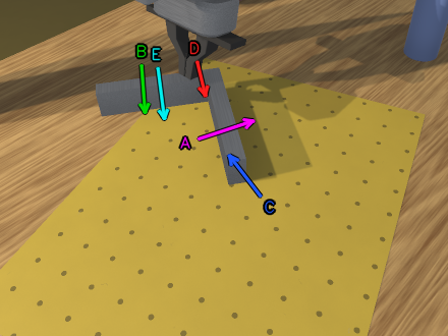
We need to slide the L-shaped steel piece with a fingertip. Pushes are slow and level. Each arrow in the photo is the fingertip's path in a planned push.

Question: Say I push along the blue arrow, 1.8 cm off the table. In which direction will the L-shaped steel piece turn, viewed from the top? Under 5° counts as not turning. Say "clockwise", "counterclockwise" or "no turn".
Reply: no turn
